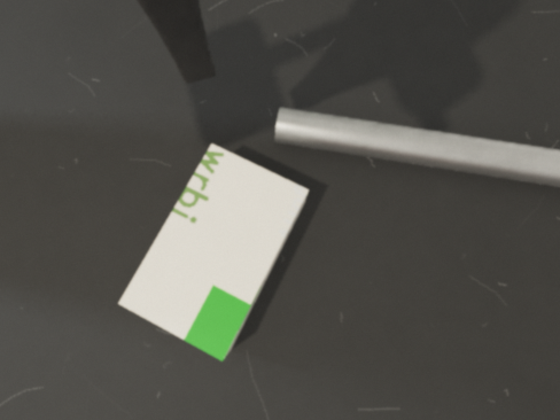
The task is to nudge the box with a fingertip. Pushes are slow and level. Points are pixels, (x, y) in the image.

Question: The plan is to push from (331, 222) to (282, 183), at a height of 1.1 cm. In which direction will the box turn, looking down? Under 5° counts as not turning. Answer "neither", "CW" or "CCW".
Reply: CCW
